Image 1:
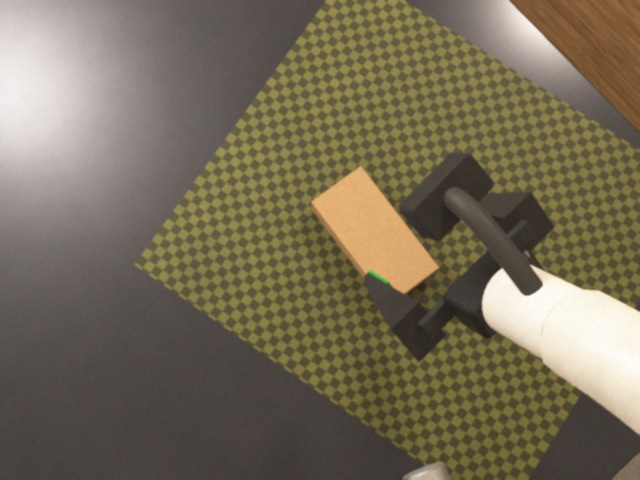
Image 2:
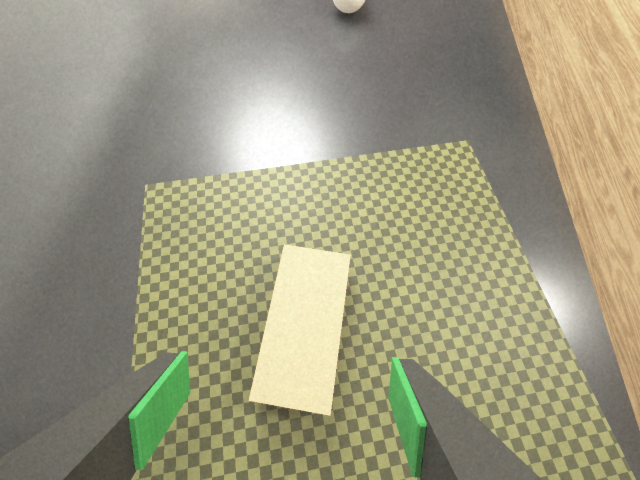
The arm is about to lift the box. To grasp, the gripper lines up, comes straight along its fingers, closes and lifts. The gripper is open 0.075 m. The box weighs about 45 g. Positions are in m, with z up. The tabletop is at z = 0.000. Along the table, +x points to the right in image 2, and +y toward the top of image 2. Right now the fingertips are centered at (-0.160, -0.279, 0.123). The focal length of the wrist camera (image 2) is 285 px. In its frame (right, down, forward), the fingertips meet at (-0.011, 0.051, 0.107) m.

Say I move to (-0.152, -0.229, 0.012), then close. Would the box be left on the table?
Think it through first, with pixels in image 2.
Open fingertips: (266, 299) and (360, 301)
Their height above the table: 0.012 m
Way in: clear.
The fingers overlap it by 0.029 m from their tips.
Width at the pads: 0.057 m
Once gripped, the pads press on it head-on.
Weight: about 45 g
Center of mass: (305, 323)
The pads can hold that.
Answer: No

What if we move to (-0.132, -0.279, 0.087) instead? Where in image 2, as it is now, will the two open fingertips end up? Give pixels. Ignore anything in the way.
(275, 370) and (427, 374)

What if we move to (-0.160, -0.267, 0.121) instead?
(197, 339) and (385, 344)
